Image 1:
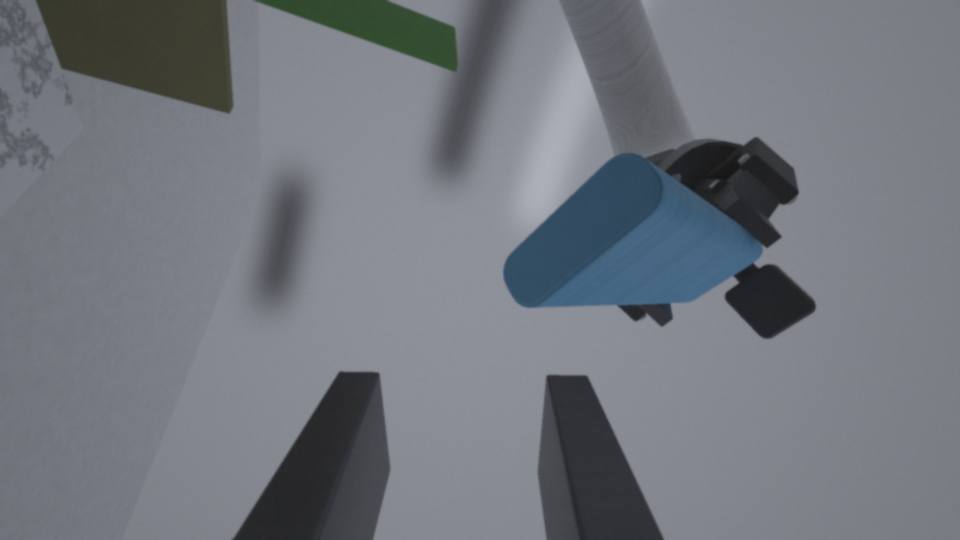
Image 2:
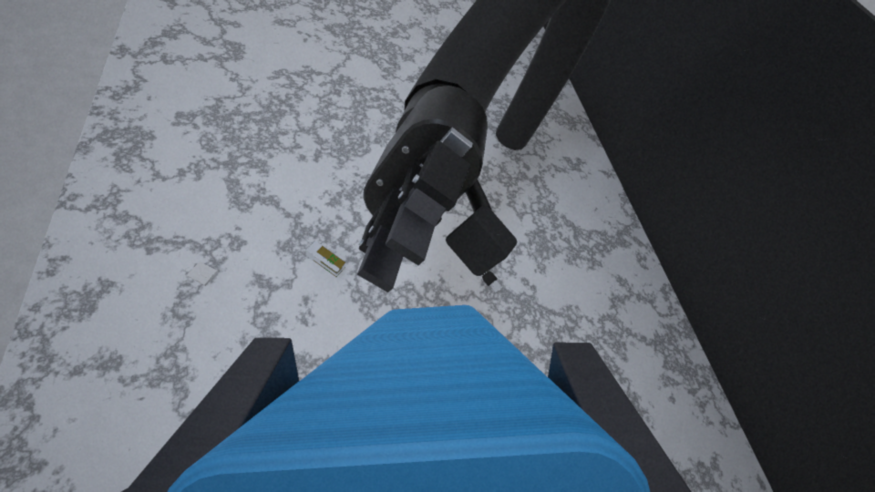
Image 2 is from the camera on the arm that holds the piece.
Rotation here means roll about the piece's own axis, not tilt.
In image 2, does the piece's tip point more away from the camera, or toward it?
Away
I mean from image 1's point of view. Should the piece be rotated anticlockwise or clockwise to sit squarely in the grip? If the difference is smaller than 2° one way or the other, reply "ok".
Anticlockwise
